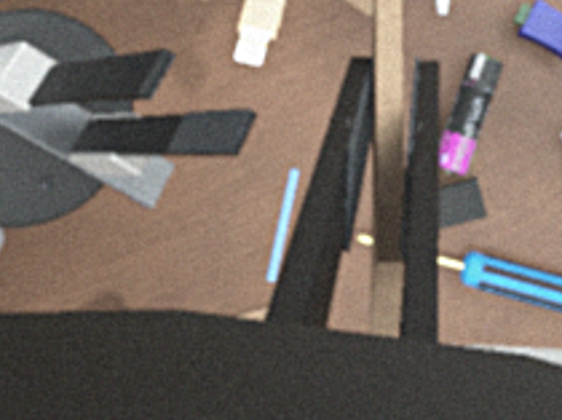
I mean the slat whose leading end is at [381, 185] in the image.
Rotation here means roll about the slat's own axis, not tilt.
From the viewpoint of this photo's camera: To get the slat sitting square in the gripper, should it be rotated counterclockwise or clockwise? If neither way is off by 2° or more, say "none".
clockwise
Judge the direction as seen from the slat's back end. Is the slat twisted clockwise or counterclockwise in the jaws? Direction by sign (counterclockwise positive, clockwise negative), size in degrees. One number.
5
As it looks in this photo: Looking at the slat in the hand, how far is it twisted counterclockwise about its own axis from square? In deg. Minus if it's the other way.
5
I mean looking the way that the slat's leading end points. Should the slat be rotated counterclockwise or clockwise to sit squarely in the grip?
clockwise
